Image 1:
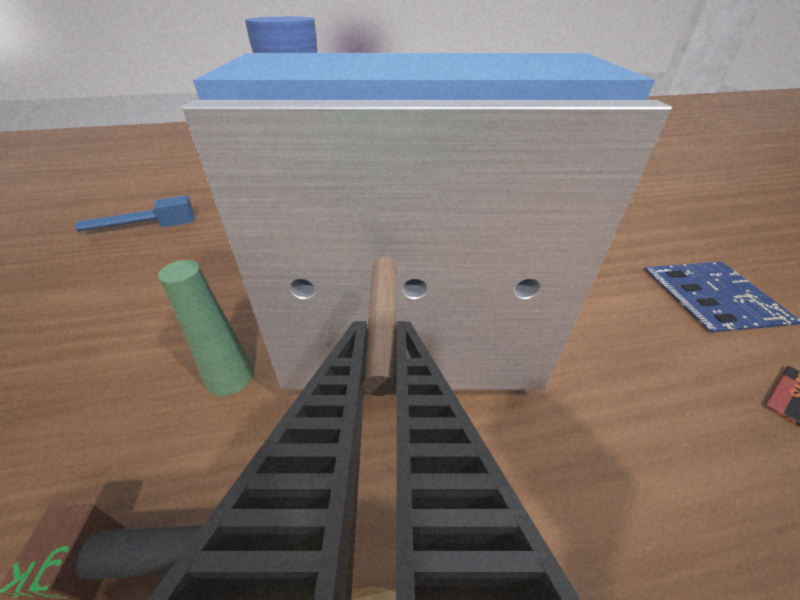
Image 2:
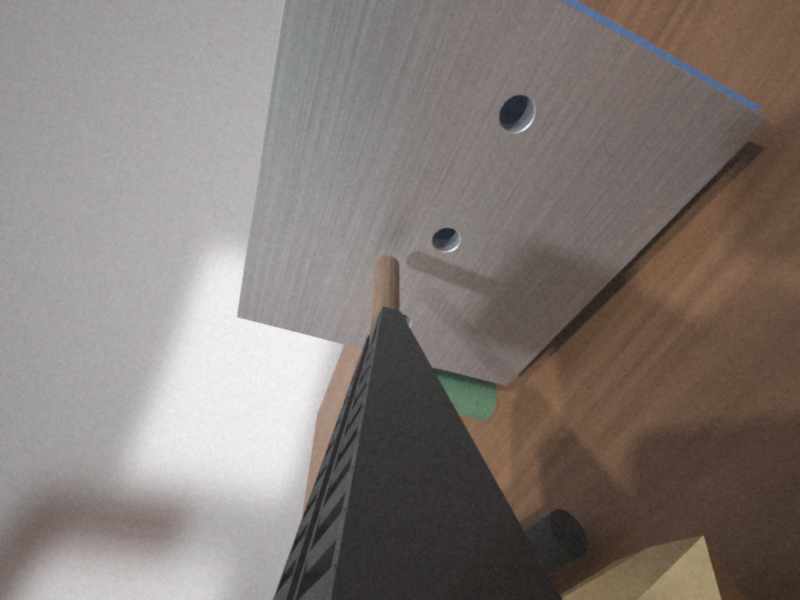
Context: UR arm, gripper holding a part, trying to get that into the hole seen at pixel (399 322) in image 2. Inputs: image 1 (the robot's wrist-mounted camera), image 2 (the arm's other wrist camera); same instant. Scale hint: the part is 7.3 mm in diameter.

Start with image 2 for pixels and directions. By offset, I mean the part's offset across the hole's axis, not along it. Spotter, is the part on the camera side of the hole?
Yes
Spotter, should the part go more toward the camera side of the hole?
No
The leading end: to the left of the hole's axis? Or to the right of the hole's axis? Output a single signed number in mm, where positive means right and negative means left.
-4.4
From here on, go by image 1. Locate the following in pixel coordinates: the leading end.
(384, 266)
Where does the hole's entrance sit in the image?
(302, 288)
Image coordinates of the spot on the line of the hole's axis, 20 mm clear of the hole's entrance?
(289, 330)
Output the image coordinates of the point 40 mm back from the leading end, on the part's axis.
(380, 374)
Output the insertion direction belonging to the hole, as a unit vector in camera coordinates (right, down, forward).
[0.00, -0.66, 0.75]
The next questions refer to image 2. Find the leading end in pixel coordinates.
(387, 265)
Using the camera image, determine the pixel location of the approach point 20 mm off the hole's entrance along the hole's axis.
(400, 364)
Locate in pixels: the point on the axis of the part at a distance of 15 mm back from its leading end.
(386, 298)
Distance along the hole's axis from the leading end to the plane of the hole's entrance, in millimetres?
8.6 mm
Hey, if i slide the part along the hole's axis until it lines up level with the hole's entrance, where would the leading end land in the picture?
(387, 249)
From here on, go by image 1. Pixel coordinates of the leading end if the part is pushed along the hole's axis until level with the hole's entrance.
(385, 251)
